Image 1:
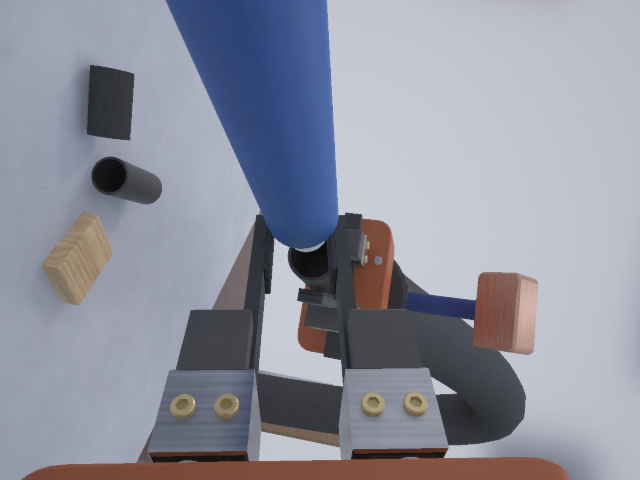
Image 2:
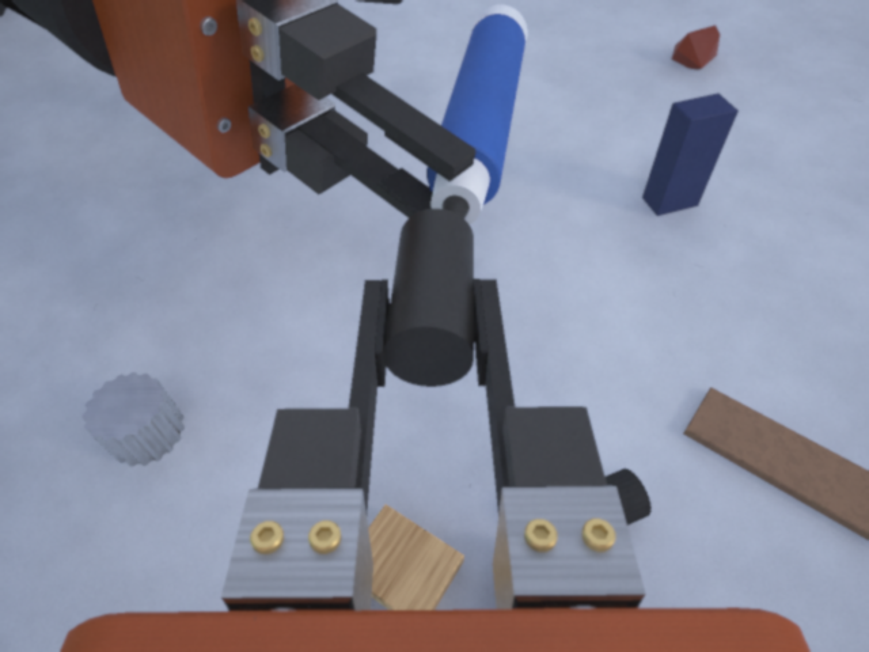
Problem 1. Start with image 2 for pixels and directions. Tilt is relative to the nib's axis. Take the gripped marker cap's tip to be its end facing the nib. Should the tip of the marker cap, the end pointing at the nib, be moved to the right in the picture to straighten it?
Yes
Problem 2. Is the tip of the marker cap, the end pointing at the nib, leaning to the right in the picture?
No
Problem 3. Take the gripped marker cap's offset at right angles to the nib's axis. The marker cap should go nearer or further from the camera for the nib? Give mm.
Further, 1 mm.
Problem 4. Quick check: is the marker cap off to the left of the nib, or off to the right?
It's off to the left.
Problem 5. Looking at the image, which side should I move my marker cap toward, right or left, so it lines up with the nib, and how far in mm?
Right, 3 mm
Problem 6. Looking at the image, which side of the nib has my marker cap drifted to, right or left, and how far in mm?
Left, 3 mm
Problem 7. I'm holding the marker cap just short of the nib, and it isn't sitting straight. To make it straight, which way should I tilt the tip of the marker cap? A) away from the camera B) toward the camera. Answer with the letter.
B
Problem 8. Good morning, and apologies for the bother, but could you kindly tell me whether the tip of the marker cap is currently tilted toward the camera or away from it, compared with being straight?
Away
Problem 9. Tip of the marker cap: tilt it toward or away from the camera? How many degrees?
Toward, 3°
